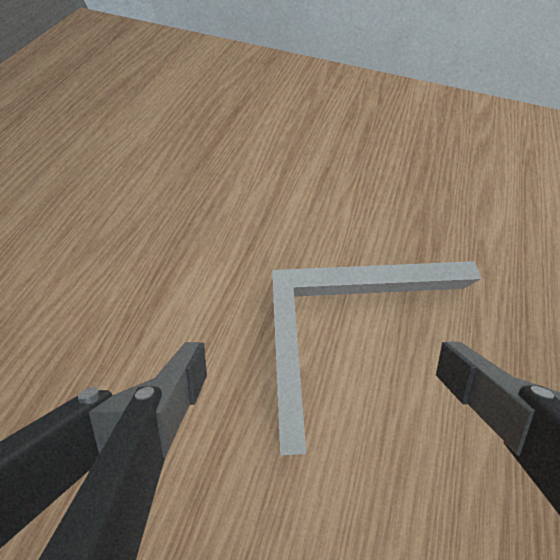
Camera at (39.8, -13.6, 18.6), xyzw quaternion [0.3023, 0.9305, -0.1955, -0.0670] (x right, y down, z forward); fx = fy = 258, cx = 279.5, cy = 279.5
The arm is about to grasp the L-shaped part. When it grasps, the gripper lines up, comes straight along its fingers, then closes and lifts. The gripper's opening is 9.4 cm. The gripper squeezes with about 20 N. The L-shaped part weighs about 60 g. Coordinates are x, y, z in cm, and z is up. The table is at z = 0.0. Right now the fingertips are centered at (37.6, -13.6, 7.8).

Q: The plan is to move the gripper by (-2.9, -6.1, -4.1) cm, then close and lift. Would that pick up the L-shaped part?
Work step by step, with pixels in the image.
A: Open fingertips: (214, 261) and (358, 261)
Their height above the table: 3.7 cm
Way in: clear.
Between the pads: nothing. They close 1.7 cm short of it.
Answer: No.

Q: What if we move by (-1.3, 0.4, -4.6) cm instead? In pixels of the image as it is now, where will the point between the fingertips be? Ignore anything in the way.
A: (330, 360)

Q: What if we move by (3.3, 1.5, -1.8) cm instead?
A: (277, 441)
